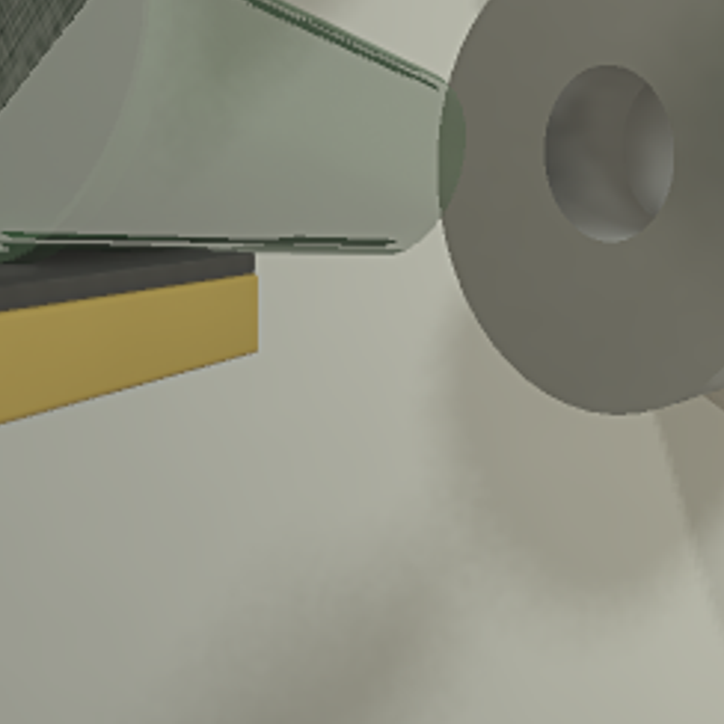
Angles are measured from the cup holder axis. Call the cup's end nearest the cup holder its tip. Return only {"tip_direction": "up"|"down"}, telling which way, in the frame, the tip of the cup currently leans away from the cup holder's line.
{"tip_direction": "down"}

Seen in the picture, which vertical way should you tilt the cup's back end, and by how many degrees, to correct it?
Down, 14°

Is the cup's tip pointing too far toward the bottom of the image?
Yes

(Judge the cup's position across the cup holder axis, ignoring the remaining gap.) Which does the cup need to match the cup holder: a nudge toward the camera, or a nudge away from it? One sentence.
It needs a nudge toward the camera.

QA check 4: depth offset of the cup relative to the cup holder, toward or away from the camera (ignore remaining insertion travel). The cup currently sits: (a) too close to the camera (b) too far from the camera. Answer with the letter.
b
